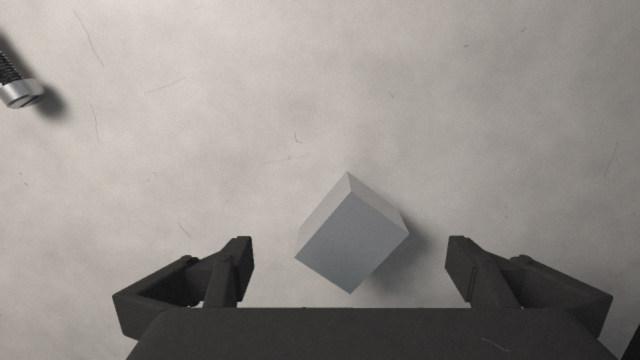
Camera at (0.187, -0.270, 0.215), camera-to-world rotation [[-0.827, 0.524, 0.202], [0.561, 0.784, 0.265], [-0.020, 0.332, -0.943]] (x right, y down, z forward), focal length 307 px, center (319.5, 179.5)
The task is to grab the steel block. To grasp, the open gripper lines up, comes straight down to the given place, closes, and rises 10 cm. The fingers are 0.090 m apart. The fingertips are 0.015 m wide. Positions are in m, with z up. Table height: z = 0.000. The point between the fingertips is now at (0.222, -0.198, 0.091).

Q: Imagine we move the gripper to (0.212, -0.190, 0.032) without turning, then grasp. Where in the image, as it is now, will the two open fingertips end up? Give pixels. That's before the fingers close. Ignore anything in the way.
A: (292, 203) and (432, 202)

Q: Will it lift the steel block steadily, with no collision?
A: No

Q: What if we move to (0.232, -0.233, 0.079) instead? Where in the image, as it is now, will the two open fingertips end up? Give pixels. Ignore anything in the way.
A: (198, 196) and (384, 195)

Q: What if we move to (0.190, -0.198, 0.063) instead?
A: (311, 195) and (481, 194)
